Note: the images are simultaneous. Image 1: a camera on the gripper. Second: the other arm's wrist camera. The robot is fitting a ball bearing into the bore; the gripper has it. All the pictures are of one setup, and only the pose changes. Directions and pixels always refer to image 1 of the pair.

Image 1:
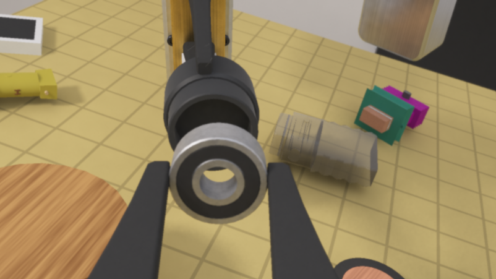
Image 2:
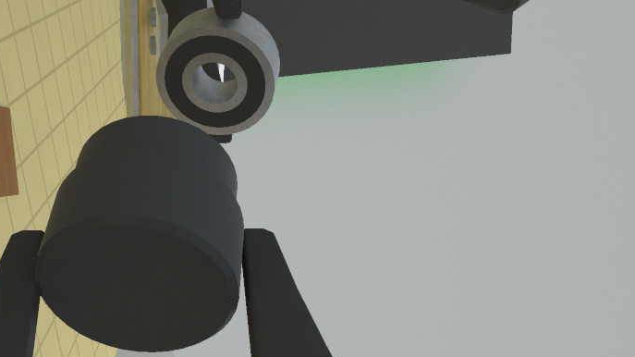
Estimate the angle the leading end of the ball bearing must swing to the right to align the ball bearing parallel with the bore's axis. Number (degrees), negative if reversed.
-4

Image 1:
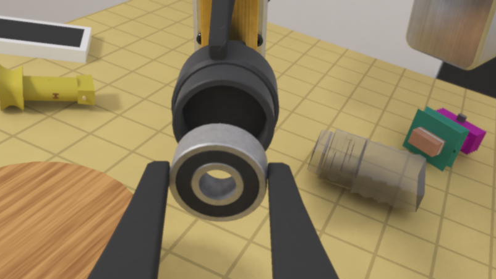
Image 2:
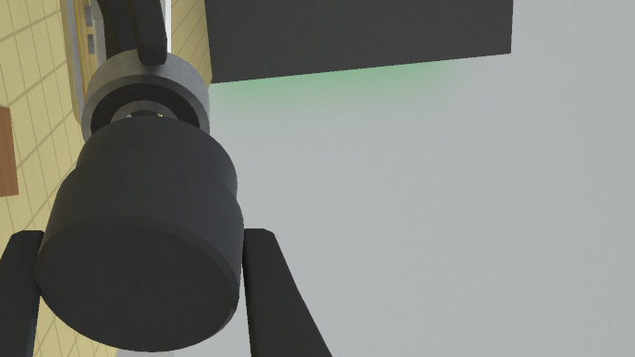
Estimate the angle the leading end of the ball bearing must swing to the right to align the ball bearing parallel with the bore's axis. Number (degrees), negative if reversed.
-2

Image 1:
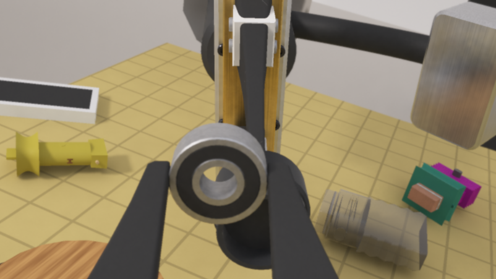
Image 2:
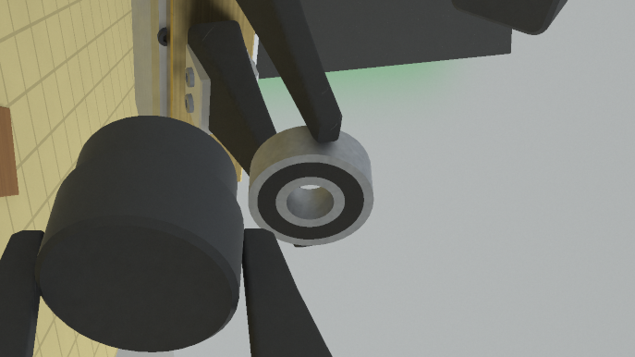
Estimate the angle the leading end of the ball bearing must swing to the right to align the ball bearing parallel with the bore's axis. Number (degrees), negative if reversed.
0

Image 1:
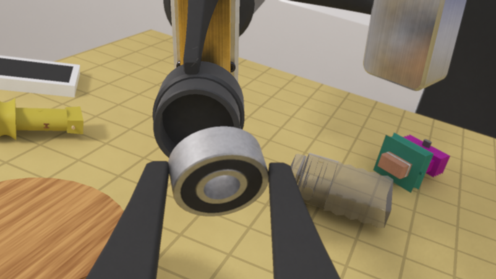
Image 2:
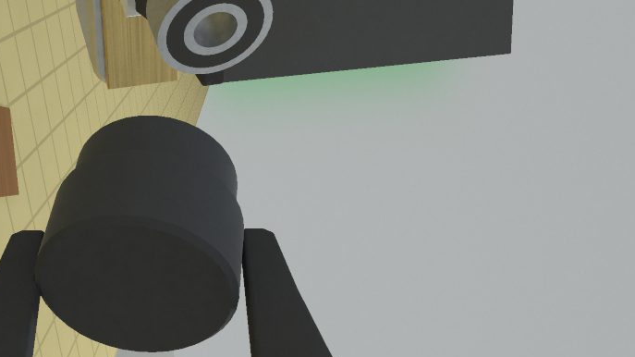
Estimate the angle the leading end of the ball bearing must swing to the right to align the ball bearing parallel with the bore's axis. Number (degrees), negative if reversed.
15
